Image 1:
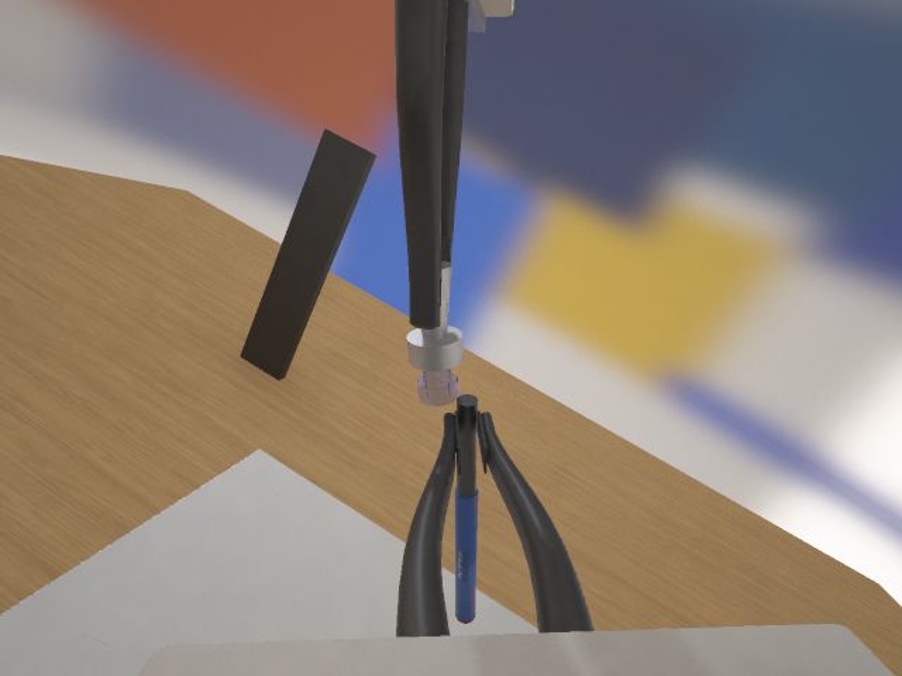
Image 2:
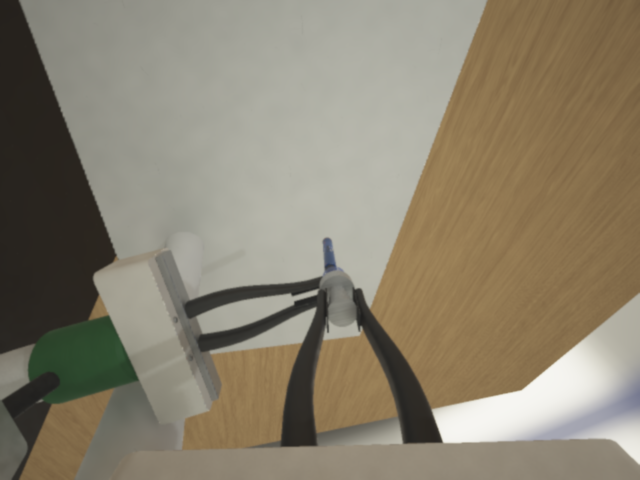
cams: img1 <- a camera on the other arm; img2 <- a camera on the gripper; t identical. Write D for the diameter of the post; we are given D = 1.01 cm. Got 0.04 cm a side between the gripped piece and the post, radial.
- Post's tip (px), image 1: [467, 400]
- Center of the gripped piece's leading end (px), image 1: [438, 395]
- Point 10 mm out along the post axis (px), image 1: [467, 381]
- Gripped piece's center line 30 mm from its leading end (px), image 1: [434, 338]
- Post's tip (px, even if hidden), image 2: [333, 293]
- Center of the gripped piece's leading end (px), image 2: [334, 277]
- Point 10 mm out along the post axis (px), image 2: [334, 298]
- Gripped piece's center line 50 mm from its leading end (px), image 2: [340, 303]
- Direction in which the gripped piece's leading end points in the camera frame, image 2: [-0.03, -0.21, 0.98]
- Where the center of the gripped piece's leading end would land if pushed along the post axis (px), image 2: [334, 277]
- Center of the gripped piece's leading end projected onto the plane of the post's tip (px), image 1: [438, 396]
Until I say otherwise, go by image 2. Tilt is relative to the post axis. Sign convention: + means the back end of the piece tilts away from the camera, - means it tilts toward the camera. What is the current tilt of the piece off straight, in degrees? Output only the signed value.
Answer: -2.3
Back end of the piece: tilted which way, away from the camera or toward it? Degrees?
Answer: Toward the camera, 2.3°
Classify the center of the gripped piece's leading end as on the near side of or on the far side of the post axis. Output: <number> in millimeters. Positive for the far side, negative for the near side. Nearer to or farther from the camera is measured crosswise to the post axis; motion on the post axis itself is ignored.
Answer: -14
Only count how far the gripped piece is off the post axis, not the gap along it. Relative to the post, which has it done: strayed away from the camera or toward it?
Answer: toward
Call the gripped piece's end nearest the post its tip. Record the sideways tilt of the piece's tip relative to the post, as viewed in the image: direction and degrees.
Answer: Left, 1.8°
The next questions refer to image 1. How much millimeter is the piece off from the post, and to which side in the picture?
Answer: 14 mm to the left
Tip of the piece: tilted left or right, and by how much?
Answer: Right by 2.1°
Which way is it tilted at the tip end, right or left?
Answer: right
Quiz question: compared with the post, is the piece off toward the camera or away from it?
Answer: Away from it
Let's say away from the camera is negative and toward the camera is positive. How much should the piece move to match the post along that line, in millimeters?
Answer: +3 mm
